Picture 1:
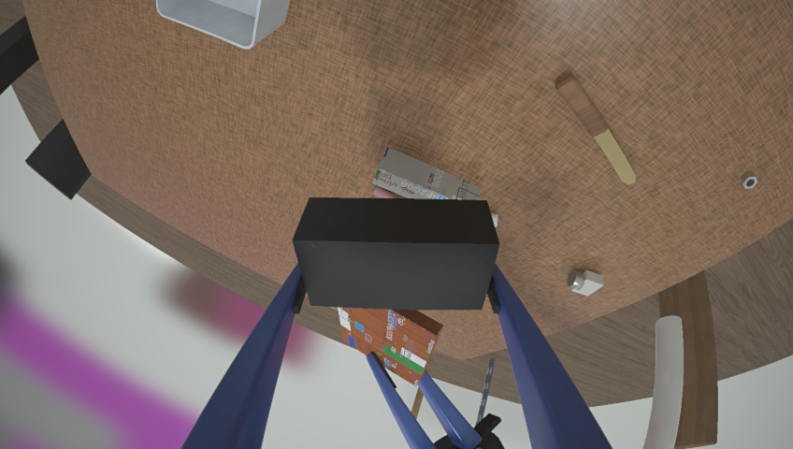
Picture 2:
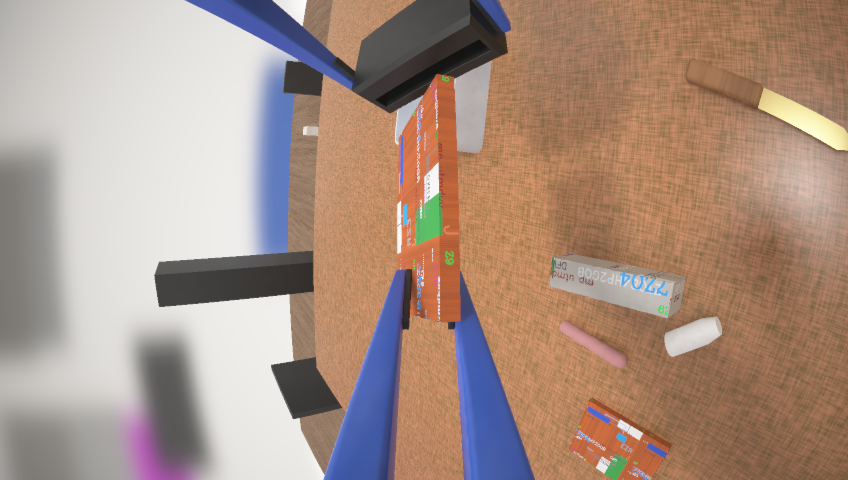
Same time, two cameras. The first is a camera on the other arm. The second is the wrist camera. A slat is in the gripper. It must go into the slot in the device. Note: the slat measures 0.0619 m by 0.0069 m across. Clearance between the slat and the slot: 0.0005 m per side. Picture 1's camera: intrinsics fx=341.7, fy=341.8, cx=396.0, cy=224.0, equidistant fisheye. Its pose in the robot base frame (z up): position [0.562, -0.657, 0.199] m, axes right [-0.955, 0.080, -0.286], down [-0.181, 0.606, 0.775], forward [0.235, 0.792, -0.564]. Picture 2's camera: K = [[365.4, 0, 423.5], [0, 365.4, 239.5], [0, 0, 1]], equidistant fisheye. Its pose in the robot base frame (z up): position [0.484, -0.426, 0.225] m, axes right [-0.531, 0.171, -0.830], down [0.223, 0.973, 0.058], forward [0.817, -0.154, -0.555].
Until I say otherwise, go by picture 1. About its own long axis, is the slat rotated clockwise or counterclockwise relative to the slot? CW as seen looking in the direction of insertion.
Counterclockwise
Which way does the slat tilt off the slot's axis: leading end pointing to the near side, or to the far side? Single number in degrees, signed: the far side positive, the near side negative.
-8.5
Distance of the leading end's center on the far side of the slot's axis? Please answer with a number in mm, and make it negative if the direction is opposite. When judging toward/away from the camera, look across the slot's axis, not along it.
4.6
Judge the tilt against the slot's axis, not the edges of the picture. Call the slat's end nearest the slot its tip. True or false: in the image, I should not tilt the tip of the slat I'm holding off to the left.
False
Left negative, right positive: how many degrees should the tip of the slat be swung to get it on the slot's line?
-3.5°
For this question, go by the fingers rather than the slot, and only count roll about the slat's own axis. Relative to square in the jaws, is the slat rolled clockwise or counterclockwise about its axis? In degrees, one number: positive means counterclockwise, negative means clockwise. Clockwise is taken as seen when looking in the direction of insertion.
-17.4
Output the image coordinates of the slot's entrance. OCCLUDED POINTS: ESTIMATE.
(398, 285)
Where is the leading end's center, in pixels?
(385, 298)
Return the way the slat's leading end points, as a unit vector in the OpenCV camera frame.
[0.06, -0.68, -0.73]
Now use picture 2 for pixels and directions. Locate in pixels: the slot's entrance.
(427, 76)
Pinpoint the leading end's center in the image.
(421, 111)
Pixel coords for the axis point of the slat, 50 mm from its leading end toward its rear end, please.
(422, 221)
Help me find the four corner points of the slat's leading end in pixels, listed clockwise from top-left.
(436, 73), (454, 76), (411, 139), (398, 137)
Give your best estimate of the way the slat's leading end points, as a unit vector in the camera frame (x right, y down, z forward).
[0.00, -0.99, 0.14]
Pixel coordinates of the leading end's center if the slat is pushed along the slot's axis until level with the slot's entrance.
(423, 86)
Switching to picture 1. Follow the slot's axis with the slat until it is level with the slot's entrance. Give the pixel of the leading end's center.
(384, 278)
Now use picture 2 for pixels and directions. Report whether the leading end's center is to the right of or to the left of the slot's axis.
Left
